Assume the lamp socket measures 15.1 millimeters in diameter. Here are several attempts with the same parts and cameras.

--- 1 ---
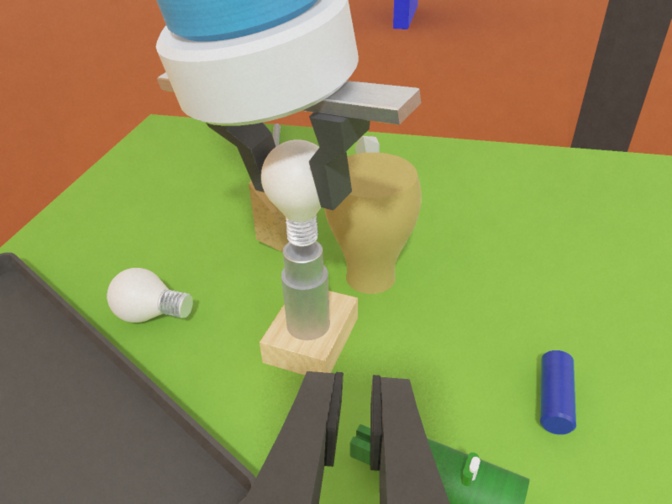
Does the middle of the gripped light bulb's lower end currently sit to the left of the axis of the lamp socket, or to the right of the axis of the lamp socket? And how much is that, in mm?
0.4 mm right
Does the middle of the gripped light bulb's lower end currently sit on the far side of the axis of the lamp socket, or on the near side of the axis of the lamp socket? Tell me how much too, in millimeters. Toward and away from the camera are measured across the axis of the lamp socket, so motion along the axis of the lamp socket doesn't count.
1.6 mm to the near side
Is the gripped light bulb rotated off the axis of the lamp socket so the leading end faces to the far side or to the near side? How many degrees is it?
0.2° to the near side

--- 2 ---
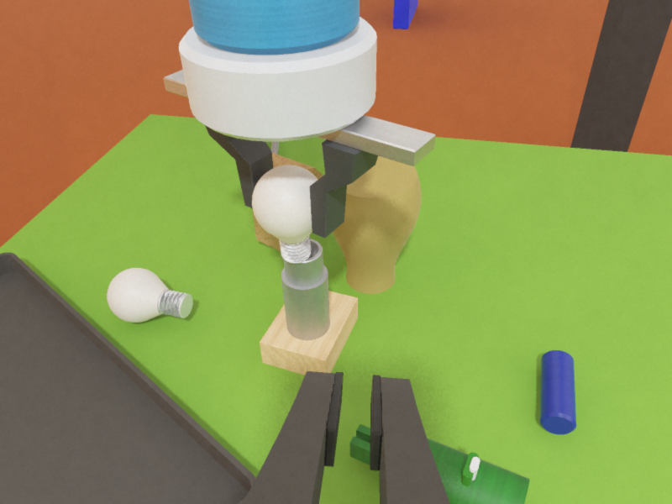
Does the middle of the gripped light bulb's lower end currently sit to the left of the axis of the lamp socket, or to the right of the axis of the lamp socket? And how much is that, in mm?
3.0 mm left
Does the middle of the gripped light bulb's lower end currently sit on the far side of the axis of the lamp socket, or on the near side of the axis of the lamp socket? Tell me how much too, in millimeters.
3.7 mm to the near side
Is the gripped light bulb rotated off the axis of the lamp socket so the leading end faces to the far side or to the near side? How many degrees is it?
10.2° to the far side

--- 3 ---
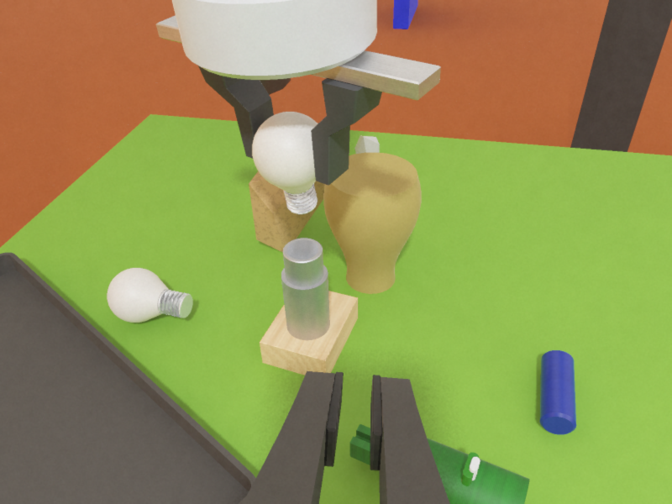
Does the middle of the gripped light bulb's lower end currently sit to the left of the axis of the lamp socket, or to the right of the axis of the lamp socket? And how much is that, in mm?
1.4 mm right
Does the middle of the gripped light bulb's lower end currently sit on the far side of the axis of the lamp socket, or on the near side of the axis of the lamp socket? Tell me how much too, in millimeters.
4.9 mm to the far side
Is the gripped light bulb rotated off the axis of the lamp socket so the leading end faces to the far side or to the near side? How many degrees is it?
14.8° to the far side

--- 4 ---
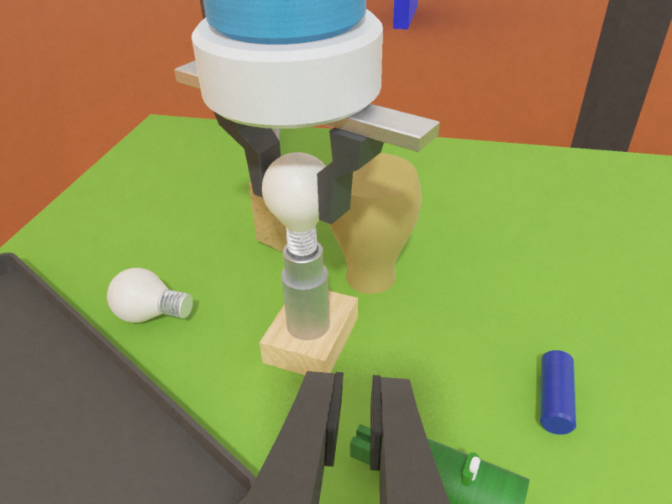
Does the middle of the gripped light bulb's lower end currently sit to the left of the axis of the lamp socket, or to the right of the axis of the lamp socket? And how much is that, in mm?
0.0 mm
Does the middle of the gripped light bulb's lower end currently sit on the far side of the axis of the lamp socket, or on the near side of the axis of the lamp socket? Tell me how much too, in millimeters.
0.0 mm
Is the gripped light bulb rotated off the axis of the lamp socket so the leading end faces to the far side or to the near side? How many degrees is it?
0.0°

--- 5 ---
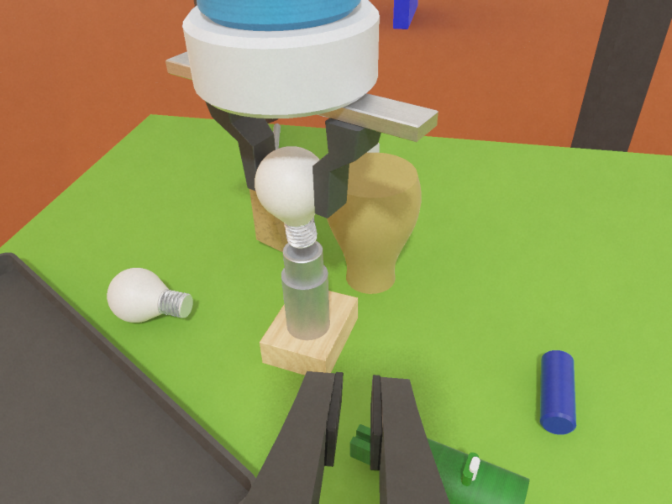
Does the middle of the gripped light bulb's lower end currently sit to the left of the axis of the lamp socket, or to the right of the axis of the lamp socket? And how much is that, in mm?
0.3 mm right
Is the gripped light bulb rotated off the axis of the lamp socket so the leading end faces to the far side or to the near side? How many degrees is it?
6.3° to the far side

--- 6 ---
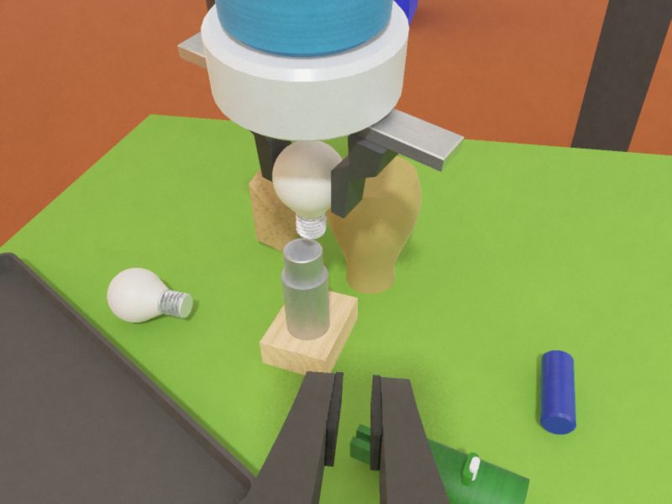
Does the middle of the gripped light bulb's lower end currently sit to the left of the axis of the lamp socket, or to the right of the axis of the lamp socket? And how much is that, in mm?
4.7 mm right
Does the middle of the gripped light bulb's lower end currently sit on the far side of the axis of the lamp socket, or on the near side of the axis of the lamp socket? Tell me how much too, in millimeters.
3.1 mm to the far side
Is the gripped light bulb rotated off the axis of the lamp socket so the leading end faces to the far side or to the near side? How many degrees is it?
11.5° to the far side

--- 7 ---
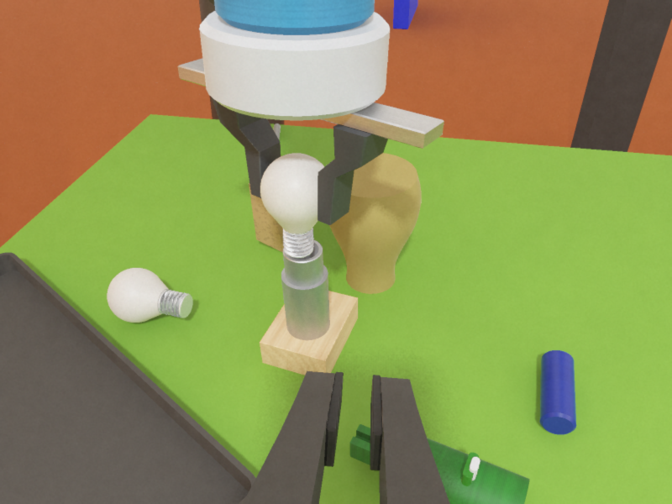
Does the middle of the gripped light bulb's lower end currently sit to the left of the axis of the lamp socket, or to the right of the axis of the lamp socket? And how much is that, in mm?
1.8 mm left
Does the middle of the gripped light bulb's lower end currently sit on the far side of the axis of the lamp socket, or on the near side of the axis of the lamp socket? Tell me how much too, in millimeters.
2.4 mm to the near side
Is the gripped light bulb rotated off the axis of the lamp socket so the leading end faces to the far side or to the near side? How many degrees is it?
0.4° to the near side

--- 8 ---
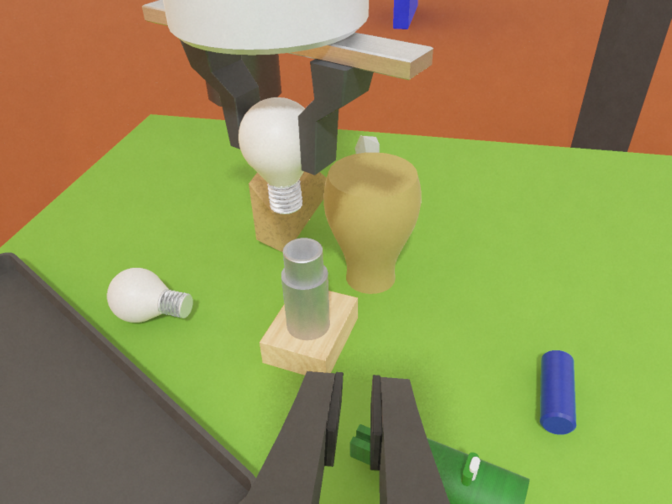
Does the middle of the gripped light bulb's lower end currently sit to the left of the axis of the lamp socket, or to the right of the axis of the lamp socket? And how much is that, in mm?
5.5 mm left
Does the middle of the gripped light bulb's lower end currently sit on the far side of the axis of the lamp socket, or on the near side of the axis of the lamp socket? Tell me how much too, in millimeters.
5.3 mm to the near side
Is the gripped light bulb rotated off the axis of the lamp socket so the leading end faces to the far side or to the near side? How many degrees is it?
1.2° to the far side
